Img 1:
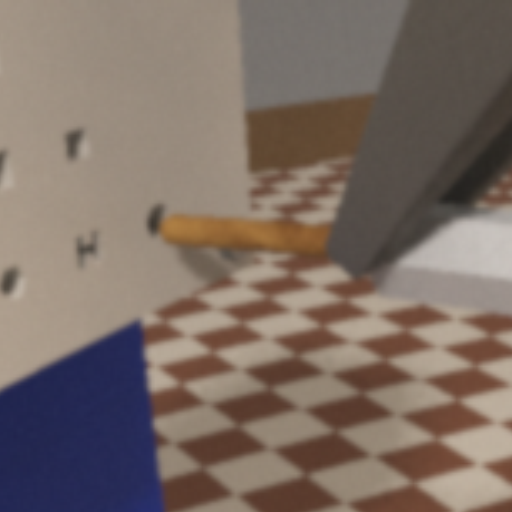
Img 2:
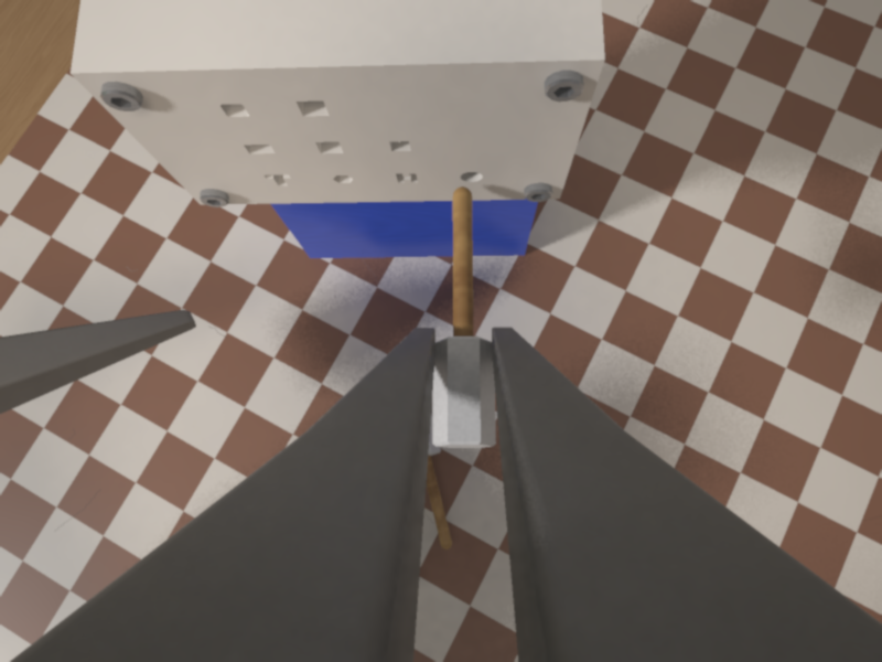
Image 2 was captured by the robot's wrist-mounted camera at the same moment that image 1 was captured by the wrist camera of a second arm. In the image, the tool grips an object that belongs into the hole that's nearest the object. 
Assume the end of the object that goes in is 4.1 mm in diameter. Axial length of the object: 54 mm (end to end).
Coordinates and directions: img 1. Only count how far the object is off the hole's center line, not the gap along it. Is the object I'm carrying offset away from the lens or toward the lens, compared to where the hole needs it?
It's offset toward the lens.

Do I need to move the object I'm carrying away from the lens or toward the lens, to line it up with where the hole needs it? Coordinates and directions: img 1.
I need to move it away from the lens.
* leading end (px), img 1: (163, 229)
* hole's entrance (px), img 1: (159, 221)
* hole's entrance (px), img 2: (471, 177)
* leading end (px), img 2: (462, 187)
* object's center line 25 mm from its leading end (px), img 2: (463, 300)
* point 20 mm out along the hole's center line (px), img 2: (472, 266)
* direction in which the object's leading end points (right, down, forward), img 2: [0.00, -0.97, 0.24]
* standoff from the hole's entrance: 2 mm
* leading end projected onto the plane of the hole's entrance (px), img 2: (462, 178)
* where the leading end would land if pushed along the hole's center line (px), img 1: (150, 227)
